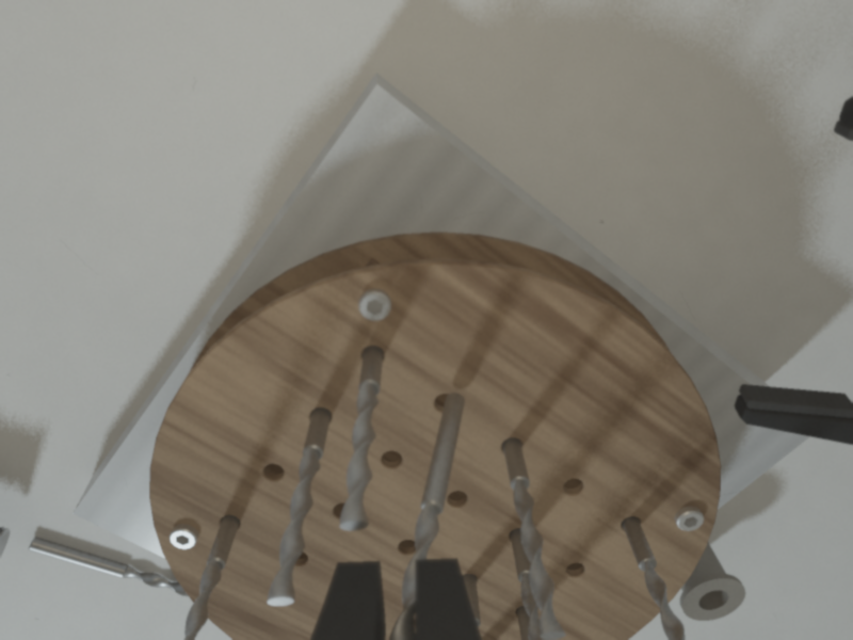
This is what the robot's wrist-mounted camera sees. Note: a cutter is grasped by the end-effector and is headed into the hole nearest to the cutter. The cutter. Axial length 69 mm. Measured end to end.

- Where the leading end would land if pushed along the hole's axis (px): (455,392)
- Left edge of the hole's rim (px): (434,404)
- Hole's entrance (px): (445,403)
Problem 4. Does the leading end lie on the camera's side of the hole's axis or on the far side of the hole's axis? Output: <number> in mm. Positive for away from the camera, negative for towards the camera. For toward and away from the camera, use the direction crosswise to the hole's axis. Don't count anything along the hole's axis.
-3
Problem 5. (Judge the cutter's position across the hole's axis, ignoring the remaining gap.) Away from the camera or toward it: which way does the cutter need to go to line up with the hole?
away
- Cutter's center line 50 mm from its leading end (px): (410,603)
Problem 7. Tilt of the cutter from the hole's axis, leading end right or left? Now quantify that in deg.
Right, 12°
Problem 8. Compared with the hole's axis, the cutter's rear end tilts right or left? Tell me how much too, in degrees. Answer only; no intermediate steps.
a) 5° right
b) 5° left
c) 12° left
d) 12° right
c
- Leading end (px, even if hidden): (455,398)
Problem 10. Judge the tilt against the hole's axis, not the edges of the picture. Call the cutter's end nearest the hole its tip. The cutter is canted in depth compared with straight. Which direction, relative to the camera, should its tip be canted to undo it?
Away from the camera
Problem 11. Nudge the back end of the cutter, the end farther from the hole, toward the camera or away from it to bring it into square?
Toward the camera
